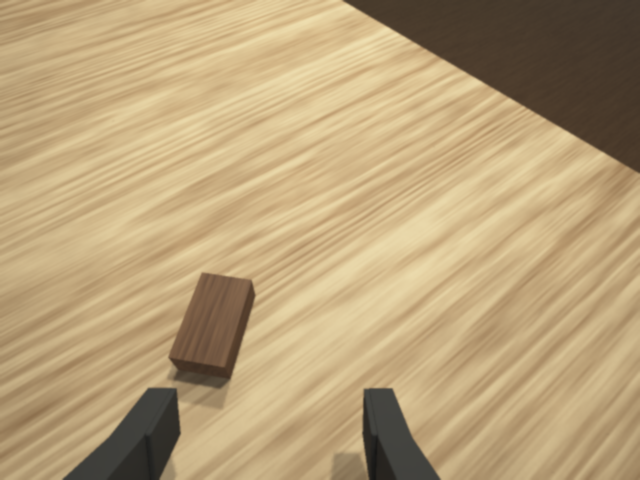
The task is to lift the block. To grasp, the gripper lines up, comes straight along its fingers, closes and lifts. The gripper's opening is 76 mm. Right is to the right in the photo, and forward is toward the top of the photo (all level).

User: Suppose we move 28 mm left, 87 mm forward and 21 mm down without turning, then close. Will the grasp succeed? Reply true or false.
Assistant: true

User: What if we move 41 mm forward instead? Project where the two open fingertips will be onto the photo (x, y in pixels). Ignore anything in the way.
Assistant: (196, 320) and (357, 320)

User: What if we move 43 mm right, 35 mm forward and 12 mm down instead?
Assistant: (289, 342) and (445, 343)

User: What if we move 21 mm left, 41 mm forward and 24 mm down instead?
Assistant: (166, 340) and (313, 340)

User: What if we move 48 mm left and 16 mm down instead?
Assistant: (81, 420) and (252, 420)
